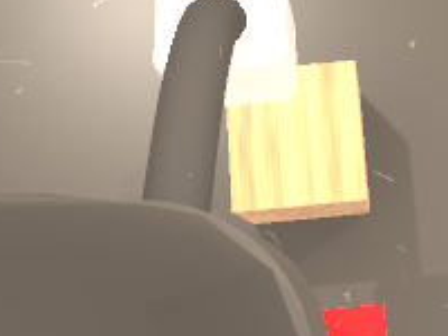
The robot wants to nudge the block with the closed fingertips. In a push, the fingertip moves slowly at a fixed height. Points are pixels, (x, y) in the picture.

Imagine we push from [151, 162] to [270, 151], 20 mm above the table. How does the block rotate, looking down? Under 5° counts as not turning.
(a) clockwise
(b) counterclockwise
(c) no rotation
c
